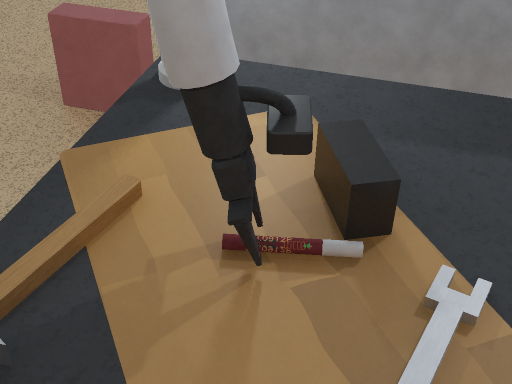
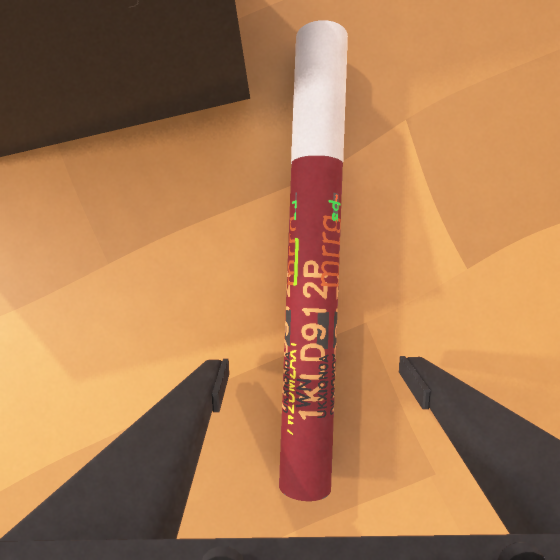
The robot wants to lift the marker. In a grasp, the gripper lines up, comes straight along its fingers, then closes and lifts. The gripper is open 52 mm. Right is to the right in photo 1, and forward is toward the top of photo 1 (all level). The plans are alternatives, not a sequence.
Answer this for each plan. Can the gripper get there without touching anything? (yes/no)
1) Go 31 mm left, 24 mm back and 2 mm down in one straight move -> no
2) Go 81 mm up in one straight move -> yes
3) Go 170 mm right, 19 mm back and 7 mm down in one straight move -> no
